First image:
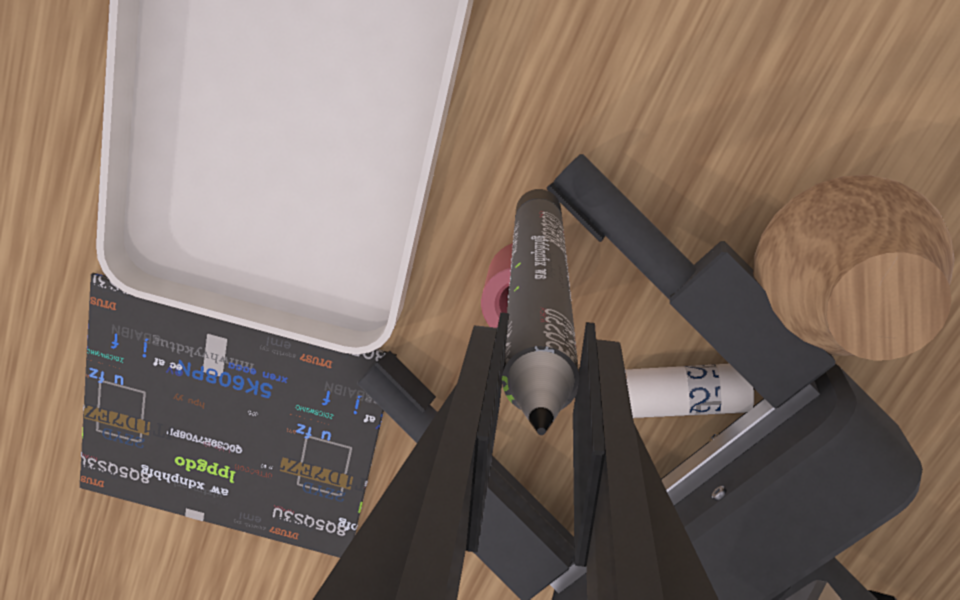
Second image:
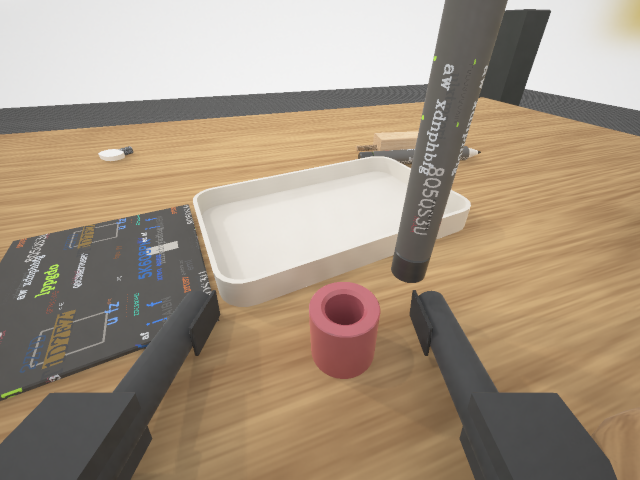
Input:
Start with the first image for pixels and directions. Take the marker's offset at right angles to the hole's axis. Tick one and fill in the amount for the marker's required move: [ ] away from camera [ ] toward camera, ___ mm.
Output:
Away from camera, 32 mm

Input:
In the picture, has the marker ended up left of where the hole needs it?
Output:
No

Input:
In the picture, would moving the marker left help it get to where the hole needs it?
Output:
Yes

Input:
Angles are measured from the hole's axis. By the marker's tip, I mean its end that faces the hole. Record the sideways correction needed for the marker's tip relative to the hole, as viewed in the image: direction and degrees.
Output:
Right, 2°
